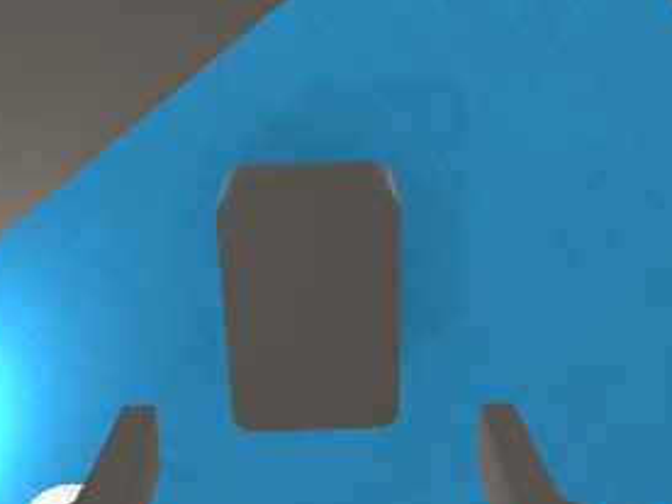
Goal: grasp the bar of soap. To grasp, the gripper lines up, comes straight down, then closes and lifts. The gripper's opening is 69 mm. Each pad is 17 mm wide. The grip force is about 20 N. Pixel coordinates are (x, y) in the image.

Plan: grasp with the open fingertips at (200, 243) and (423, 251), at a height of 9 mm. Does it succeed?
Yes.
